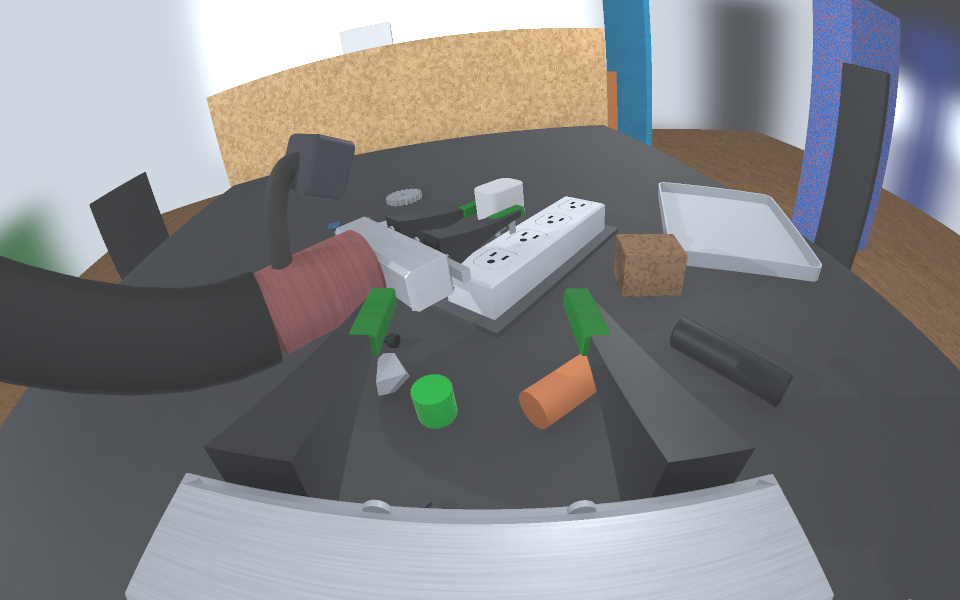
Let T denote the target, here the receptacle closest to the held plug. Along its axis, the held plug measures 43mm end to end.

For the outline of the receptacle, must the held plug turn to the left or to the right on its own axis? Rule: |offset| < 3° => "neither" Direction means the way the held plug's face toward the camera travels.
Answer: Right
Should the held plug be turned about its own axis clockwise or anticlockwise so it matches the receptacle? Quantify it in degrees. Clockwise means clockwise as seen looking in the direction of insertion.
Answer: Anticlockwise, 9°
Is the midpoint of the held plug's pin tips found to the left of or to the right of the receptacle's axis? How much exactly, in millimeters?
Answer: Right, 8.5 mm
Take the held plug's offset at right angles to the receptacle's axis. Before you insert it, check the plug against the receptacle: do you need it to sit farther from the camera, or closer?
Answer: Closer
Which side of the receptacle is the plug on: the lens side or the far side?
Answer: the far side
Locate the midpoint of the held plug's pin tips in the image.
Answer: [503, 233]
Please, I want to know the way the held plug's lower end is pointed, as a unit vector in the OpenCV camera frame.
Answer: [0.11, 0.83, 0.55]
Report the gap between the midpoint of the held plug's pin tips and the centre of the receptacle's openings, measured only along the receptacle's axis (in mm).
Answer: 17.5 mm
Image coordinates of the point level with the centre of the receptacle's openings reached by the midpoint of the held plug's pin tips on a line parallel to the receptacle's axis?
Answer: [504, 251]
